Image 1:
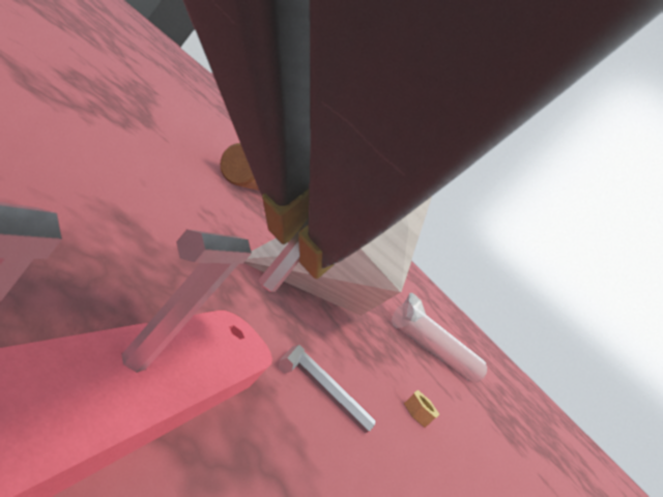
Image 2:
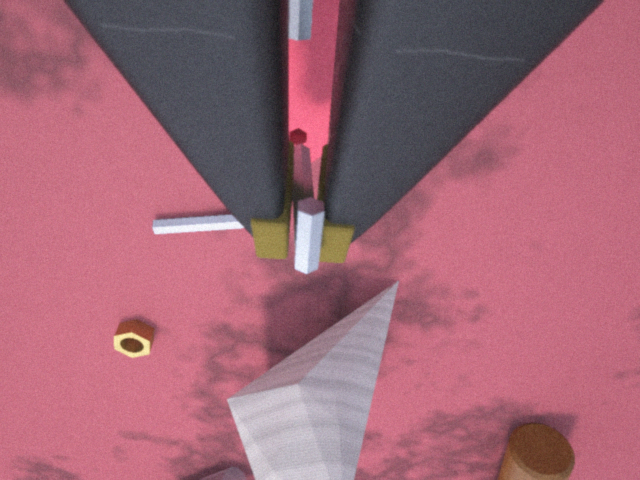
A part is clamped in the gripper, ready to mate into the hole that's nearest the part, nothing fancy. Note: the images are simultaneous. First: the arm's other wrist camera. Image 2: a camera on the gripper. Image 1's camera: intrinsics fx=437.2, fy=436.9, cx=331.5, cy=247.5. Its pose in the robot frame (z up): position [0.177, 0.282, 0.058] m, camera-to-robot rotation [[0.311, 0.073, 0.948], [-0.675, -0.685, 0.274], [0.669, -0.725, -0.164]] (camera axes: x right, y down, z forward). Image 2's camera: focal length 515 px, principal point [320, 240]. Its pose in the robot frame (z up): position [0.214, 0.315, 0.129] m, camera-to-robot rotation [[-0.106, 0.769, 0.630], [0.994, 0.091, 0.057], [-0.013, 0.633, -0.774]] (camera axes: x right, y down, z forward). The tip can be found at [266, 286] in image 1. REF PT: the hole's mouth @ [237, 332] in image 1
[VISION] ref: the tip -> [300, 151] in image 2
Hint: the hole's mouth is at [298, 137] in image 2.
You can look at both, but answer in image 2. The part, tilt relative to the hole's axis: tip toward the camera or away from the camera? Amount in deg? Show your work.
Tip at [300, 151]
30 mm back along its center line: [306, 241]
If it were straight, that would be at [293, 232]
The difference has a component of 9.2 px away from the camera
At about 4.12 px/mm, that's 9.2 / 4.12 = 2.2 mm
Its rear end leans asin(2.2 / 30) = 4° that way, so its tip points toward the camera
Answer: toward, 4°
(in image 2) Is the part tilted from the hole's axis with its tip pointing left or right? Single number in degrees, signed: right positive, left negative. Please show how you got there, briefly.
Tip at [300, 151]
30 mm back along its center line: [306, 241]
If it were straight, that would be at [293, 232]
The difference has a component of 13.8 px right
At about 5.31 px/mm, that's 13.8 / 5.31 = 2.6 mm
Its rear end leans asin(2.6 / 30) = 5° that way, so its tip points left
Answer: -5
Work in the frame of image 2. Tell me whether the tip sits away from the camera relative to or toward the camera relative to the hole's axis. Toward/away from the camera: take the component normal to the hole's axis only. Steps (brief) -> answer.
Image 2: tip at [300, 151], hole at [298, 137]
Image 1: tip at [266, 286], hole at [237, 332]
Let g be the gap along the axis, d the offset away from image 2's camera, and s the offset to the right in image 2
s ≈ 0.8 mm
In image 2 it looks 3.3 mm out along the axis: 0.47 g + 0.88 d - 0.01 s = 3.3
In image 1 it looks 12.5 mm out along the axis: 0.9 g + 0.41 d + 0.13 s = 12.5
Solving: g = 15.9 mm, d = -4.8 mm
Answer: toward
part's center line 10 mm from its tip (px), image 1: [291, 254]
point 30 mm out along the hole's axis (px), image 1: [313, 248]
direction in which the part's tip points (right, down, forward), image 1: [-0.63, 0.77, 0.07]
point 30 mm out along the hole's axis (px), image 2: [291, 203]
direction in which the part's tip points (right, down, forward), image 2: [-0.07, -0.69, 0.72]
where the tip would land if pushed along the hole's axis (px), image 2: [302, 120]
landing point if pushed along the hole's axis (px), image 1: [225, 331]
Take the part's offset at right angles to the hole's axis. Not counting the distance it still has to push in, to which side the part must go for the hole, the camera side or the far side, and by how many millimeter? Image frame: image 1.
To the far side, 4.3 mm.
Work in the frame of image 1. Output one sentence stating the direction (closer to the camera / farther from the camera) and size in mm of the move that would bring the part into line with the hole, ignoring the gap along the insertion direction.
Move it 4.3 mm farther from the camera.
